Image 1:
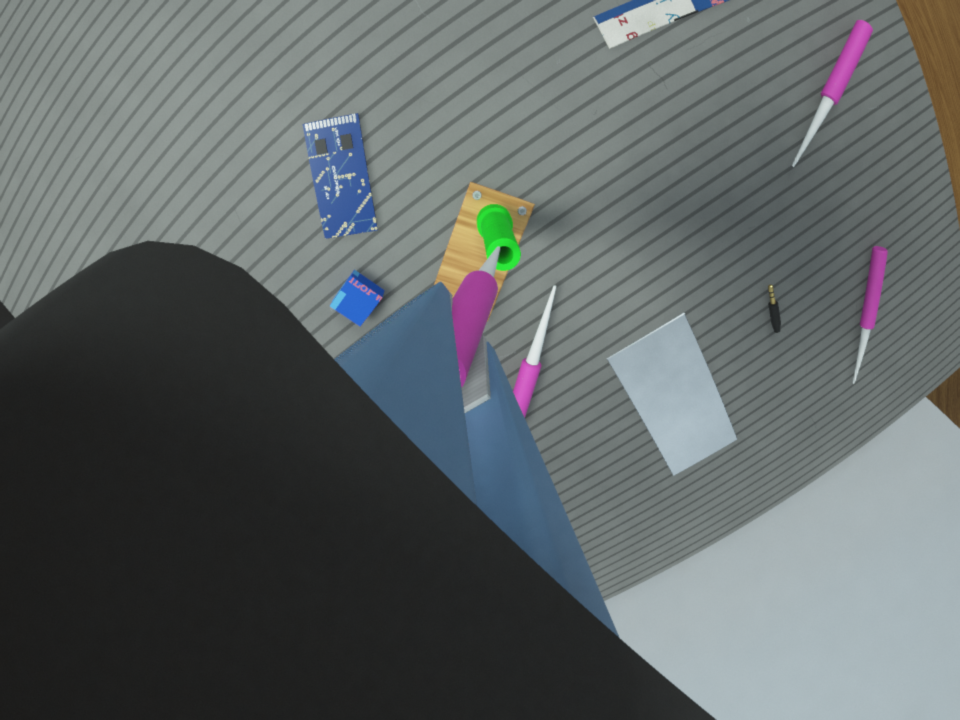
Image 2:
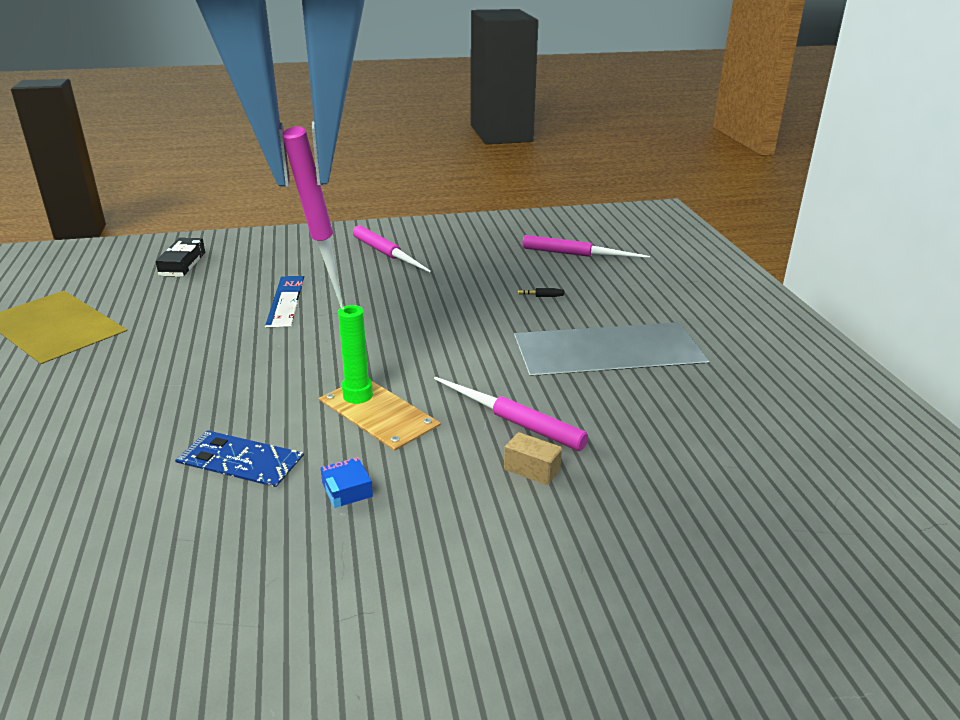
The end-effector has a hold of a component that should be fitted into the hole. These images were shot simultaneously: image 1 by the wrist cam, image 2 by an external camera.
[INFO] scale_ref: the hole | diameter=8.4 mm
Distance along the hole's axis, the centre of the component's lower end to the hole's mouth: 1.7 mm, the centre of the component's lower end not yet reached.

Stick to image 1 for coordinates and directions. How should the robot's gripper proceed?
Tilt the component's back end 10.5° to the right and 5.2° away from the viewer, pivoting on its leading end. Move the component 1.5 mm to the right and 4.3 mm away from the viewer. Then guide it straight in.
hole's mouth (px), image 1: (503, 255)
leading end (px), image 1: (498, 248)
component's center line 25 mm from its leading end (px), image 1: (490, 265)
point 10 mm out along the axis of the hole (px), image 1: (506, 262)
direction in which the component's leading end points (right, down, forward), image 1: [0.15, -0.46, 0.88]
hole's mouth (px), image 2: (350, 310)
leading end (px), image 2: (342, 308)
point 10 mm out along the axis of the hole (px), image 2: (349, 295)
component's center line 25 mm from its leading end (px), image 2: (333, 273)
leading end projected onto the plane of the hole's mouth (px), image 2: (342, 311)
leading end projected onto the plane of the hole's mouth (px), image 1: (498, 247)
